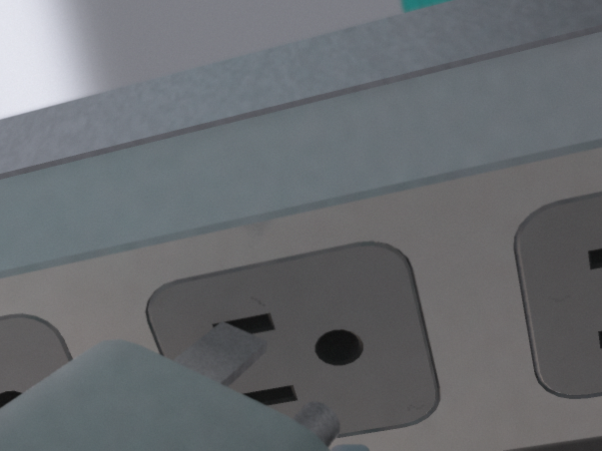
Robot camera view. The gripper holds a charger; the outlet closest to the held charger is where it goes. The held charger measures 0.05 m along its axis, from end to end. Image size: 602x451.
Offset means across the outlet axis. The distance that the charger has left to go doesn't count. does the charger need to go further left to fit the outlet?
no
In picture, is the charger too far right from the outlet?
No
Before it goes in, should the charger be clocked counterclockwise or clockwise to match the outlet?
counterclockwise
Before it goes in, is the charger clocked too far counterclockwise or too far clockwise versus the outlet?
clockwise
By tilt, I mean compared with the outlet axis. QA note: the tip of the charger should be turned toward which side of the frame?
Left
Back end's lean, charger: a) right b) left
b
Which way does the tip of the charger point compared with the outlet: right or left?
Right
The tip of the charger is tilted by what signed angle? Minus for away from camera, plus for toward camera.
-19°
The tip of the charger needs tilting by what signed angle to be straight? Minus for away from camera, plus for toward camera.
+19°
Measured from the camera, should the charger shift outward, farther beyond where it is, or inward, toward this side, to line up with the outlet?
Outward
